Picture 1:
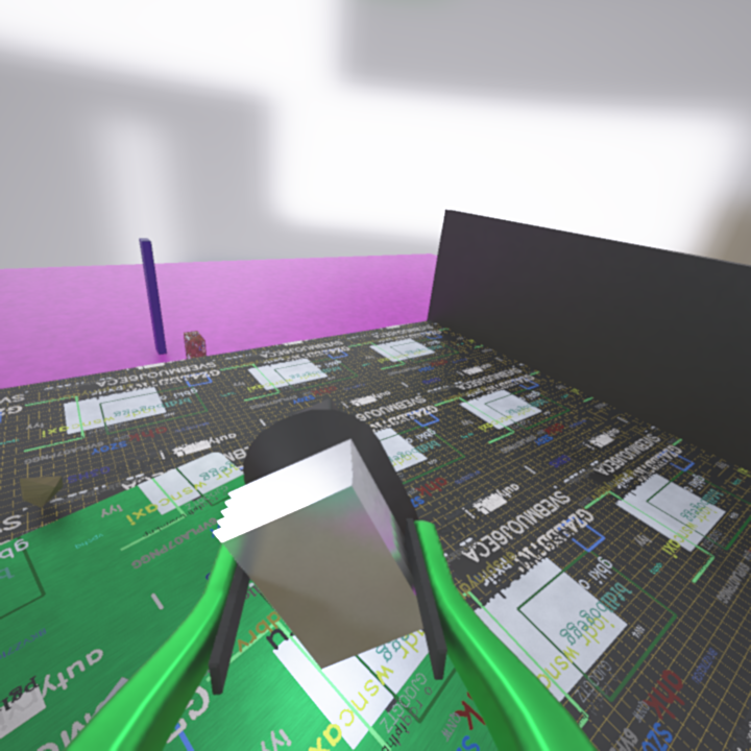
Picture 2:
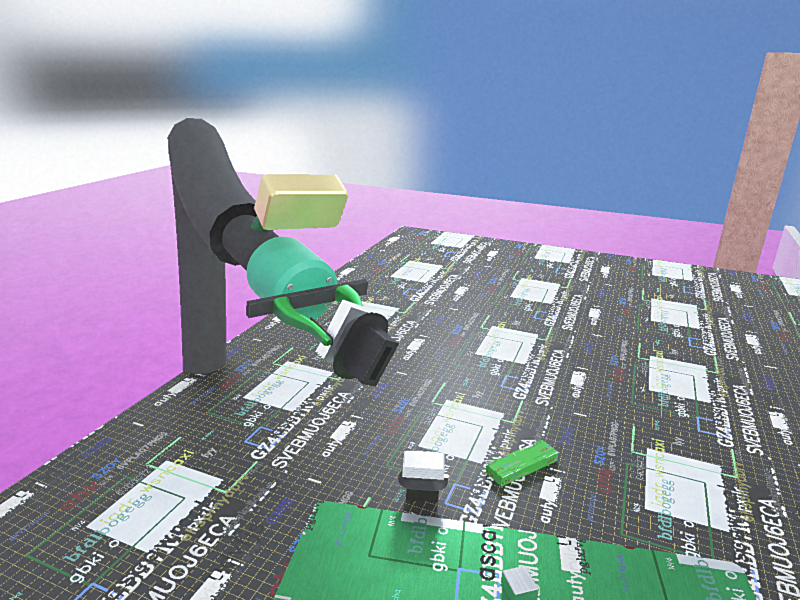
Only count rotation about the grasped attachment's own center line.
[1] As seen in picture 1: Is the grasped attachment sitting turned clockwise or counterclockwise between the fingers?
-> counterclockwise
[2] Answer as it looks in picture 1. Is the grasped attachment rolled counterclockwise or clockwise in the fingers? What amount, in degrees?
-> 27° counterclockwise
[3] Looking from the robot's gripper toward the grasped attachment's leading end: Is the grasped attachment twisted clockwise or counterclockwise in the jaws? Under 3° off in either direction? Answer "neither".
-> counterclockwise
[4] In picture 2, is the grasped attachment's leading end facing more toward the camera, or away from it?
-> toward
